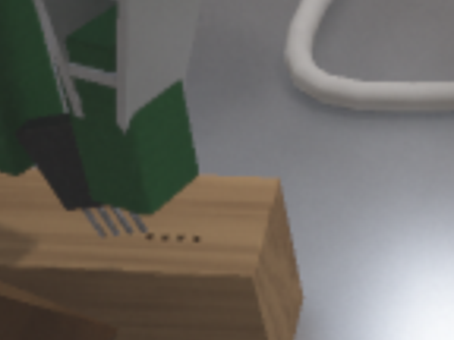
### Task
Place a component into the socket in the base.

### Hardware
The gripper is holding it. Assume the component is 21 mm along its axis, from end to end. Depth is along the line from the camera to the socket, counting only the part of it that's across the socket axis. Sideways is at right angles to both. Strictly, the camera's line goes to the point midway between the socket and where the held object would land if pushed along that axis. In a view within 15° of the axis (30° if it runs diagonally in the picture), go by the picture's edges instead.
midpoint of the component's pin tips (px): (124, 233)

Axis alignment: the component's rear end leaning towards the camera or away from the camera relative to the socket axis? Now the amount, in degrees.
away, 12 degrees

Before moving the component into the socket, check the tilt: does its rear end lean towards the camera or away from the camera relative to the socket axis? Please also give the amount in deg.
away, 12 degrees

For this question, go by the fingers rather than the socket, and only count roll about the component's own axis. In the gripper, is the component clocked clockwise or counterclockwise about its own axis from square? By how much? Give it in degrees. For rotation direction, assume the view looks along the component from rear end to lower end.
counterclockwise, 13 degrees

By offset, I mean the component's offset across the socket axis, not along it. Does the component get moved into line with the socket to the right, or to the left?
right

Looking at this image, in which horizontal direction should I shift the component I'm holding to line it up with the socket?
To the right.
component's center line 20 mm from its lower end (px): (53, 126)
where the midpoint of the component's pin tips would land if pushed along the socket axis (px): (135, 266)
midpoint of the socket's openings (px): (172, 237)

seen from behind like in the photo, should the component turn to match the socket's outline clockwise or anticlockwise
anticlockwise

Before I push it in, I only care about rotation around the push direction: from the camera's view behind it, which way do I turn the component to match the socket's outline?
Counterclockwise

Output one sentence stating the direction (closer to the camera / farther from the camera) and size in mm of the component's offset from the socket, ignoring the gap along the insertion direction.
The component is 4.1 mm closer to the camera.
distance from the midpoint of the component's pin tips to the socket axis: 8.0 mm
